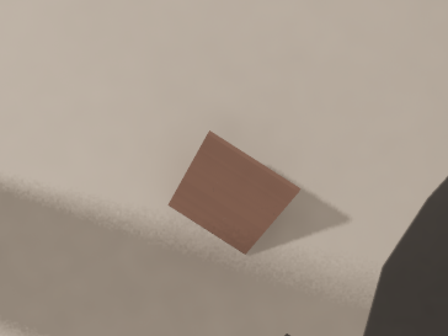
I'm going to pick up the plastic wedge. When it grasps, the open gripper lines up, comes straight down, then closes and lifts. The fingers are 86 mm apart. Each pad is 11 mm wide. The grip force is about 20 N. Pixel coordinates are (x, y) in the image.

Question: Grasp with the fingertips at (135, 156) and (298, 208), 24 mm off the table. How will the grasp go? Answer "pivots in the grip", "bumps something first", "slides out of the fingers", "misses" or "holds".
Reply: holds
